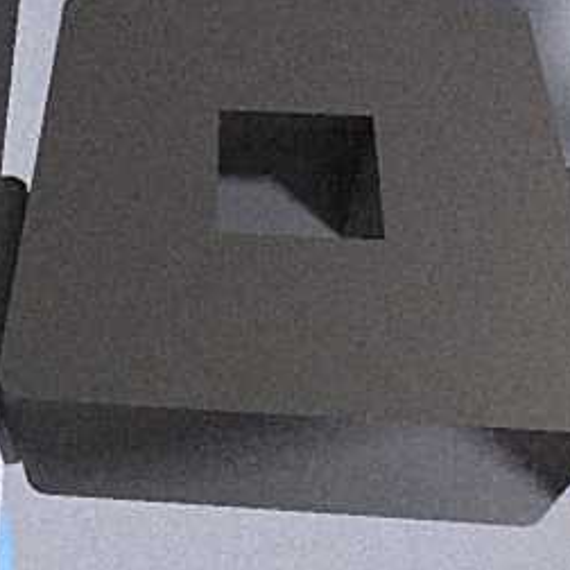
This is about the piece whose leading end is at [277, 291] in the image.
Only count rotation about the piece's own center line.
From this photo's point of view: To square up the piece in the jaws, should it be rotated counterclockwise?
Yes
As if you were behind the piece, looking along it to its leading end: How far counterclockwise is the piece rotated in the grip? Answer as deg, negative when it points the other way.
-4
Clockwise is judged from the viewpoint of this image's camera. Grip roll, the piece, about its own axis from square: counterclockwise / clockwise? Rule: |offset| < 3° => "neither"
Clockwise
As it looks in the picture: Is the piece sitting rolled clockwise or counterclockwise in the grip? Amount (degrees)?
Clockwise, 4°
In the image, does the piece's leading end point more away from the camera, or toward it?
Away
